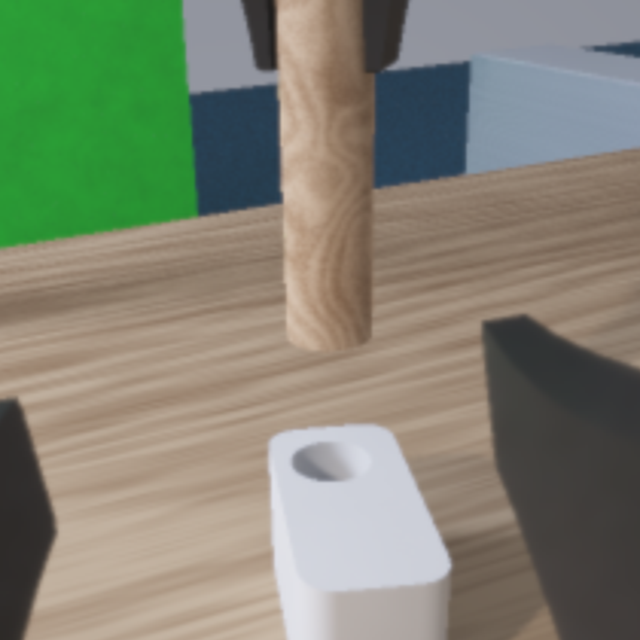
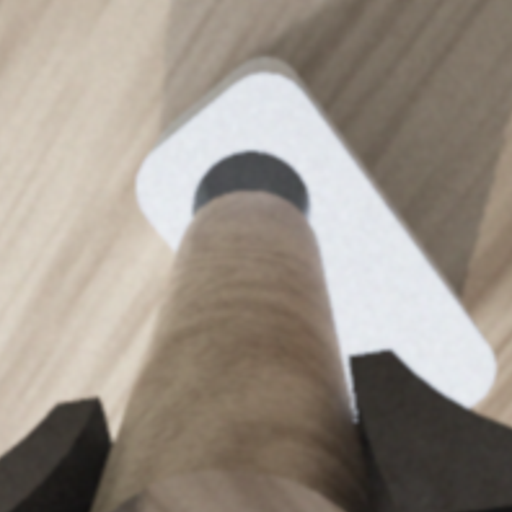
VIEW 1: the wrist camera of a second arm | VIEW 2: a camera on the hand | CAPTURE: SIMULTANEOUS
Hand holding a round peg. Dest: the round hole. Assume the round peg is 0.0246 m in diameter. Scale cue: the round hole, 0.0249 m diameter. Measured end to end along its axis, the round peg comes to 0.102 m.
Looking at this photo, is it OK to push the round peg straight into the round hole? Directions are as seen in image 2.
Yes. It's lined up and straight, so guide it straight in.
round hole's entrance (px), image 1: (330, 461)
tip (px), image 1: (329, 334)
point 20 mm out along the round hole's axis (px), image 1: (330, 403)
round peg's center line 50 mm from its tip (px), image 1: (327, 161)
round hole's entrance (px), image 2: (251, 211)
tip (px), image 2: (248, 264)
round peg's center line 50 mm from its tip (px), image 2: (243, 369)
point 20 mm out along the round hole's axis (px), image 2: (250, 233)
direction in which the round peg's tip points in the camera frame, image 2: [0.04, -0.39, 0.92]
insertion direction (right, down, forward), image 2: [0.04, -0.39, 0.92]
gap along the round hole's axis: 42 mm
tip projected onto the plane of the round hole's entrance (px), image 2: (251, 211)
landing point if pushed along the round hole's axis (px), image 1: (331, 460)
